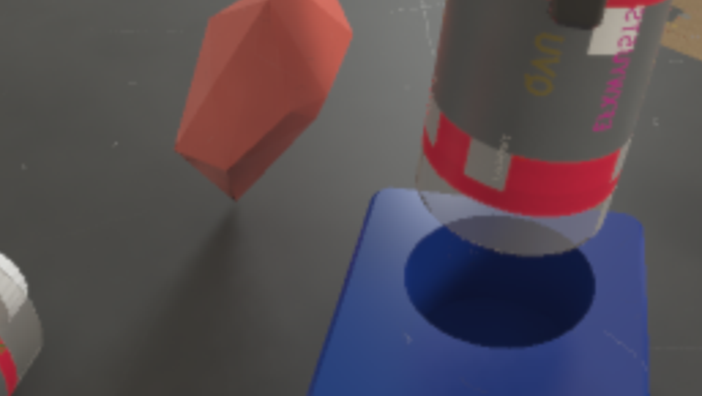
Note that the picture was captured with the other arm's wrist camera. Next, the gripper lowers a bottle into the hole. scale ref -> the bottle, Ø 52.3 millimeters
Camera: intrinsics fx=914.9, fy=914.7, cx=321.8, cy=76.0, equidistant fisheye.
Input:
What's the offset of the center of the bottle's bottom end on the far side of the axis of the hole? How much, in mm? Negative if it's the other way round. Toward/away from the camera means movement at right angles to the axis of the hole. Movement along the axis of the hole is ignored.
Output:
0

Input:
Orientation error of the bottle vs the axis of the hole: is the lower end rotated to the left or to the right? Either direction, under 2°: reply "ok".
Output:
Left
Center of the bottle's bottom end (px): [510, 194]
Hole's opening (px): [500, 276]
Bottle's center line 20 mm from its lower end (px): [525, 134]
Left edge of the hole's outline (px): [405, 265]
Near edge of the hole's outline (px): [490, 347]
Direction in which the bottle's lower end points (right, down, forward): [-0.09, 0.85, 0.52]
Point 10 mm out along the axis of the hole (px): [503, 251]
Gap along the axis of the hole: 31 mm
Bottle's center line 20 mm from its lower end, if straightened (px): [517, 133]
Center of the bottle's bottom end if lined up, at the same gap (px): [510, 194]
